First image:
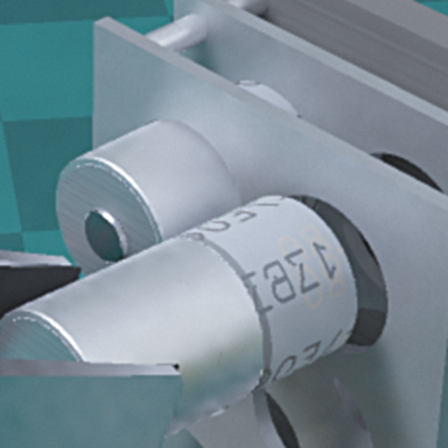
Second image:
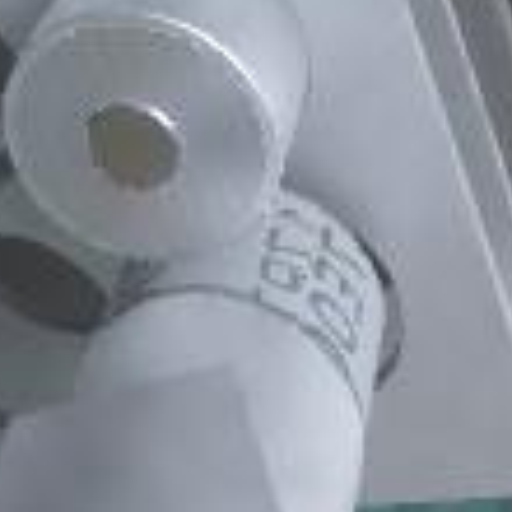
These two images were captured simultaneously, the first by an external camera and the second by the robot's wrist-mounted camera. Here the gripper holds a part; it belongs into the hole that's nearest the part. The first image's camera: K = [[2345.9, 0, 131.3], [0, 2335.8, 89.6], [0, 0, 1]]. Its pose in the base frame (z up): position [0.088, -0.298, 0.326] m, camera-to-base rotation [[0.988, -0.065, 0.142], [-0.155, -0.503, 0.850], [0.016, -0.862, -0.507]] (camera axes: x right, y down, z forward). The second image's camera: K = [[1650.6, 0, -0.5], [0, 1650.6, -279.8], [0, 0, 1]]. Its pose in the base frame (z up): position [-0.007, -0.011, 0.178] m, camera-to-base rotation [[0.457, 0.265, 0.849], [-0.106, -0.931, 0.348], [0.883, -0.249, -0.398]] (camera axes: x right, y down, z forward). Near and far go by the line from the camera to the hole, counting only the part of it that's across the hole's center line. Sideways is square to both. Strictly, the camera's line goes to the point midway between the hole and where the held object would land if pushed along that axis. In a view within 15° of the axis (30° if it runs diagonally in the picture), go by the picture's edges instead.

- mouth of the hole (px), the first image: (322, 274)
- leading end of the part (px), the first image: (297, 273)
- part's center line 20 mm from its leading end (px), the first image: (202, 320)
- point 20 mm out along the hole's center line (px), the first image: (231, 326)
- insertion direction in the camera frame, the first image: [0.73, -0.34, 0.60]
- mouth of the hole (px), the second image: (272, 307)
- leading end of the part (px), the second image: (253, 293)
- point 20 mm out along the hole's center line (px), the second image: (235, 443)
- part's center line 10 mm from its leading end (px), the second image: (236, 354)
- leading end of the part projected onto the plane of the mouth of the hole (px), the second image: (257, 281)
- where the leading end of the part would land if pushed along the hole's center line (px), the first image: (307, 268)
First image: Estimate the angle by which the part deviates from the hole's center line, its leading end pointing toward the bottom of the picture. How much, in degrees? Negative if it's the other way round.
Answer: 3
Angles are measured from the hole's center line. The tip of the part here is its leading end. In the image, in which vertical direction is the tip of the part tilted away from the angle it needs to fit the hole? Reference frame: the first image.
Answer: Down
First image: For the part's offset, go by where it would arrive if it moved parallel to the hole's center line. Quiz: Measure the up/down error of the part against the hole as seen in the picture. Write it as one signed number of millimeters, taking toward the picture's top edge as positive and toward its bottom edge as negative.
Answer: +2.0 mm
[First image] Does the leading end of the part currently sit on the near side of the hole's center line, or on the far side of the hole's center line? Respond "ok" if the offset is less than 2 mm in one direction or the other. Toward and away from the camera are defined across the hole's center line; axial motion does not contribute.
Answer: far side
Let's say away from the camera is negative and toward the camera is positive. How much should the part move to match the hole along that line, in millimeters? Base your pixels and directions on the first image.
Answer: +2.7 mm
